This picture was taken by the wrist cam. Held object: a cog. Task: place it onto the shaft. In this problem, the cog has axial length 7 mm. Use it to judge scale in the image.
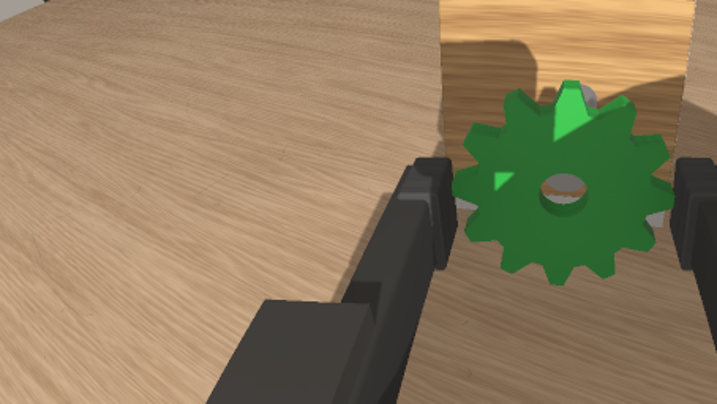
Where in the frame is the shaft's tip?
(565, 172)
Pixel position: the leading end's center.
(563, 183)
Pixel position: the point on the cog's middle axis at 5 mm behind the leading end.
(563, 192)
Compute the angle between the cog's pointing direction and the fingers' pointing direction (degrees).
0.0
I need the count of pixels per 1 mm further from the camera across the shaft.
3.1
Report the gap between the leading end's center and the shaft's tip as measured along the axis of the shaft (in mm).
3.5
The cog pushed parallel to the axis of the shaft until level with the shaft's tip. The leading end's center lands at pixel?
(564, 176)
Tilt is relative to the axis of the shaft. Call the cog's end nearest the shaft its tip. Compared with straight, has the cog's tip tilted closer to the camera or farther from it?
Farther from the camera.
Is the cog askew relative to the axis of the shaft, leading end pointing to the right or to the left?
left
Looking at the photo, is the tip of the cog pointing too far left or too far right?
It's pointing too far left.
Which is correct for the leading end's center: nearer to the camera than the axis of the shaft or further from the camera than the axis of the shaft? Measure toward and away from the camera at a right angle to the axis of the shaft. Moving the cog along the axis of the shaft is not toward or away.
further
